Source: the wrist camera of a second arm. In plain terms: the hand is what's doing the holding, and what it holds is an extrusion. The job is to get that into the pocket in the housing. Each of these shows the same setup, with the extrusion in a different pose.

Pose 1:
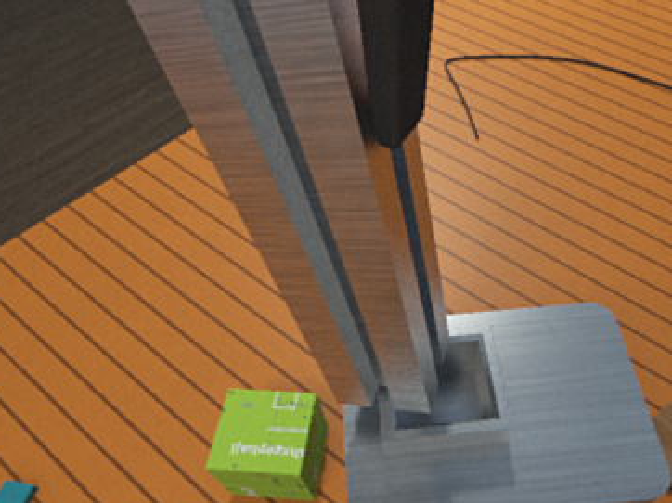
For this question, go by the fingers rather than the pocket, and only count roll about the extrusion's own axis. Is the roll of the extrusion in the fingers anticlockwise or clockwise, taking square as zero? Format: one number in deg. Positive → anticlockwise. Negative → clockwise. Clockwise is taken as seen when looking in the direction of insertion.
+16
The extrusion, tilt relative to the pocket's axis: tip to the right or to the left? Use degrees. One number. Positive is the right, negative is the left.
+8
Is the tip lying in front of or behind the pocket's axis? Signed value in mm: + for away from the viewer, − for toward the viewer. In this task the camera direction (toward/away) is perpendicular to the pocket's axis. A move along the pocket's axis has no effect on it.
+1.9
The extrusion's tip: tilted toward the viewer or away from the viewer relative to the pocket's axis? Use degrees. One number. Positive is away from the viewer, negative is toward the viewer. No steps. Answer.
-5
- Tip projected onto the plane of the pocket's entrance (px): (395, 375)
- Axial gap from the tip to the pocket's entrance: 3.4 mm

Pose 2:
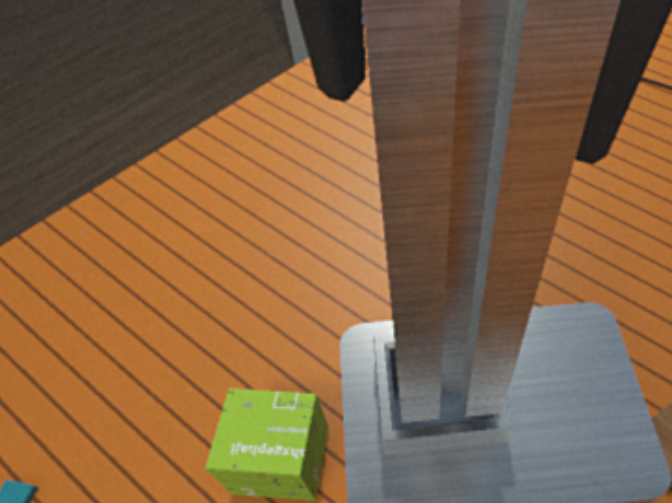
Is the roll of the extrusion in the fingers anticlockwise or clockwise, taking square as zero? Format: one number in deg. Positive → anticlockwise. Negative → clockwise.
+29
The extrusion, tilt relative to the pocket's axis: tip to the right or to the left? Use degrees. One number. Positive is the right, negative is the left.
0
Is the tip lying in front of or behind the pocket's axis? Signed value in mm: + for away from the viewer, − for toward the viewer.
-2.6
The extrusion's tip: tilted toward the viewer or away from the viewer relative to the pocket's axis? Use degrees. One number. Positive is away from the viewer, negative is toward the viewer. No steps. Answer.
0
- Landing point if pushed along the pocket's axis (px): (445, 386)
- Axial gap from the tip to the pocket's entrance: 6.2 mm

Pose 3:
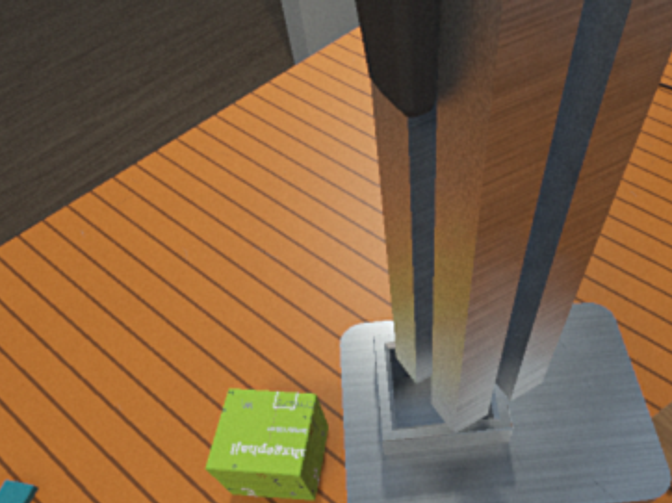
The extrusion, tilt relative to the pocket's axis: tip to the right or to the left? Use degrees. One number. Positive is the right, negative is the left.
0
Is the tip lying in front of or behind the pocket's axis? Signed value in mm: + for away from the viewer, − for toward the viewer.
-6.8
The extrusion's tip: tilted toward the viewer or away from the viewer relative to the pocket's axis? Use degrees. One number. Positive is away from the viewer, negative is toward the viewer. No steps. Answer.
0
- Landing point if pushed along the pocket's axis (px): (463, 399)
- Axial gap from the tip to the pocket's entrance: 16.8 mm

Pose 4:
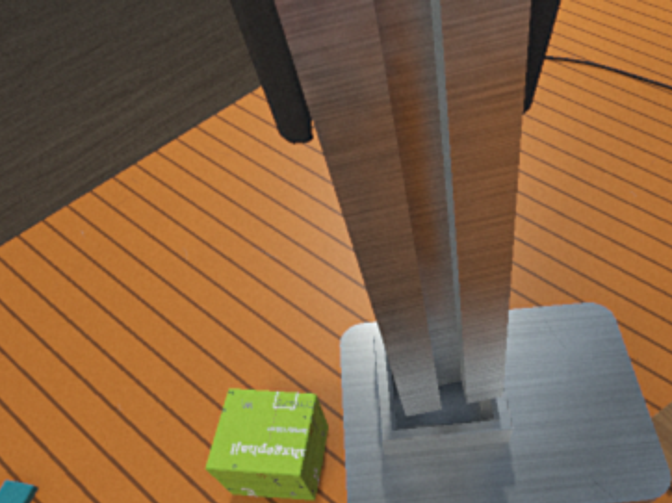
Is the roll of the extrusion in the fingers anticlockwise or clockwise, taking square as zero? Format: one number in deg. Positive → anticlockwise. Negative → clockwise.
0
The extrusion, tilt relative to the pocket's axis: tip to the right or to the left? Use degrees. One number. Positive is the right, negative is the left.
+6
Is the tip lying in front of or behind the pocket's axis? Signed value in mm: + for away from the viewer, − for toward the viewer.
+1.7
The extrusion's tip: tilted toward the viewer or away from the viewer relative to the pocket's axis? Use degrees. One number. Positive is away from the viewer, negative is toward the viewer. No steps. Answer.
+2
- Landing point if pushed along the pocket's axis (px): (444, 375)
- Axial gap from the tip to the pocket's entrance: 5.4 mm

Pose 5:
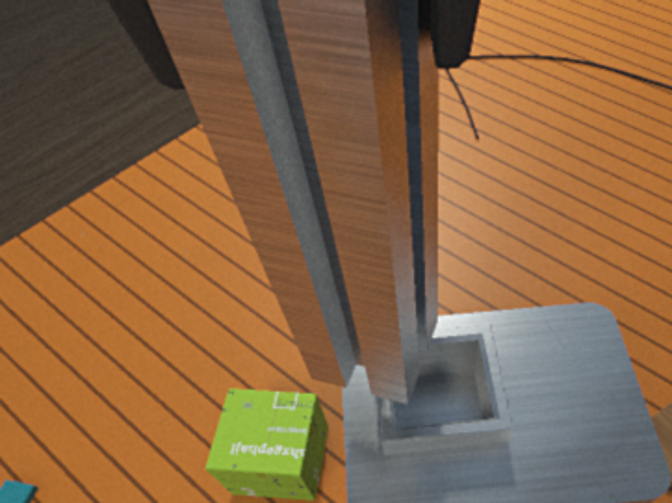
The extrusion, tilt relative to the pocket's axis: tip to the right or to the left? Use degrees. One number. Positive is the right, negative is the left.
+1
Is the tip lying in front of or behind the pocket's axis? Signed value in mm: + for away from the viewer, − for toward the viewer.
+3.0
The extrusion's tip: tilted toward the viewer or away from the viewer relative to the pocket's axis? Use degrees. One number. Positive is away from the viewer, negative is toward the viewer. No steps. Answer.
+1
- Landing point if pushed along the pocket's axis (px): (379, 374)
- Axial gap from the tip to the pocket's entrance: 13.2 mm

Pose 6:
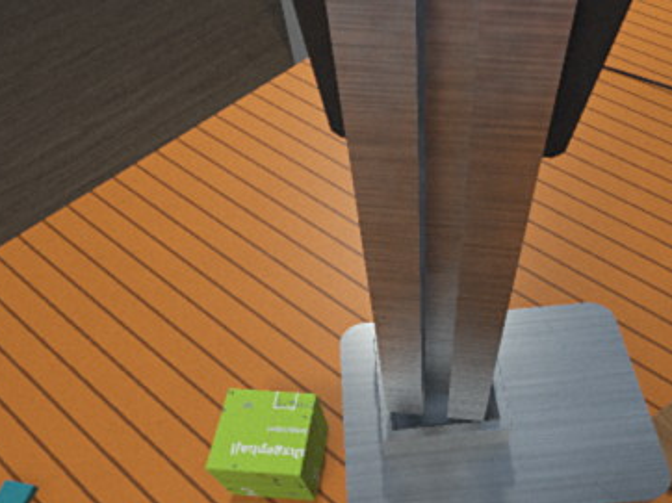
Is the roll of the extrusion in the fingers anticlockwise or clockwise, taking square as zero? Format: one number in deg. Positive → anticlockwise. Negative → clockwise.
0
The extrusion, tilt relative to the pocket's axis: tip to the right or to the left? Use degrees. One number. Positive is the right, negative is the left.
0
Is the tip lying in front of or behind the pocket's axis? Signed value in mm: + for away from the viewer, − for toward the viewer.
+0.2
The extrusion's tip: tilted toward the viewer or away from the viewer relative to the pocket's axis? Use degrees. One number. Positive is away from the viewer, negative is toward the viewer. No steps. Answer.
0
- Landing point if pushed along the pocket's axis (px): (439, 378)
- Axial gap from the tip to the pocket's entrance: 1.9 mm

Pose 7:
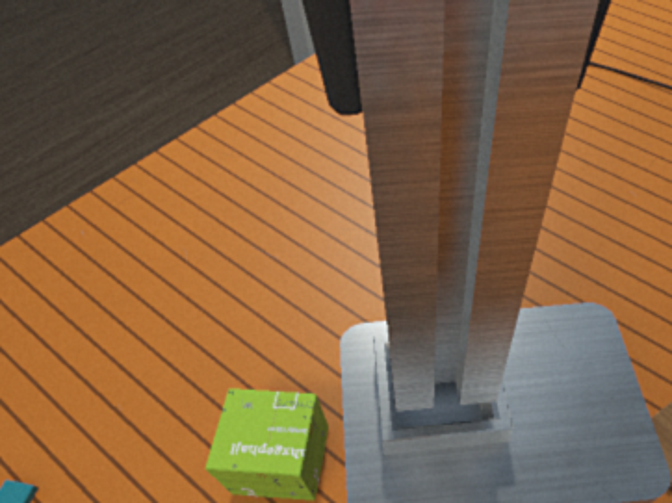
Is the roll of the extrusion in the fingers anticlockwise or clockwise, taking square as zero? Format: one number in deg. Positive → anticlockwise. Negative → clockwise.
0
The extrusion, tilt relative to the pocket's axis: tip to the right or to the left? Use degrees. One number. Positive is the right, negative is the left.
0
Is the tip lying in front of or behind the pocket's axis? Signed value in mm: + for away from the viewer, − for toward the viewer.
0.0
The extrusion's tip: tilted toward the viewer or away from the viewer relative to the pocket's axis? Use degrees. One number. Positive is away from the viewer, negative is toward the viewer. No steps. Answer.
0
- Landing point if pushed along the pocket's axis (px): (439, 379)
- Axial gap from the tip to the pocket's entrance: 8.3 mm

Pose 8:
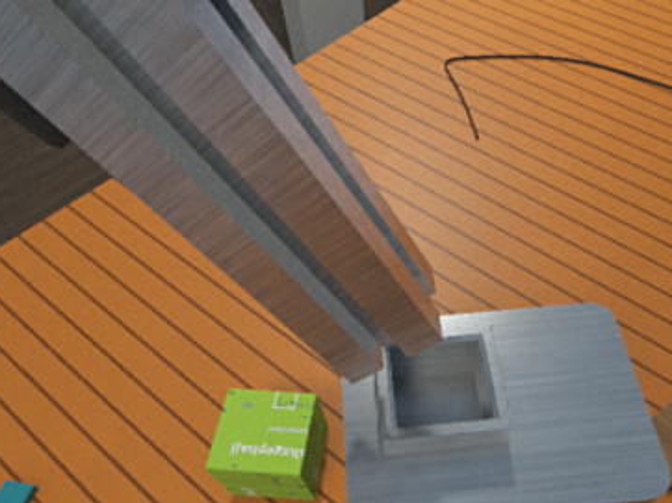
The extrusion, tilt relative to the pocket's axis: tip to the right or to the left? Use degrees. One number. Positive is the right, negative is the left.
+30
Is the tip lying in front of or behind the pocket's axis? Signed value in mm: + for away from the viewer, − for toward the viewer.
+5.7
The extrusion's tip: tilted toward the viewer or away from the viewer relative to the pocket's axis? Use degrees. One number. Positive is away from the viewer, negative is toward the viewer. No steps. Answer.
-6
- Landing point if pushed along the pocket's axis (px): (396, 366)
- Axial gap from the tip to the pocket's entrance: 20.5 mm
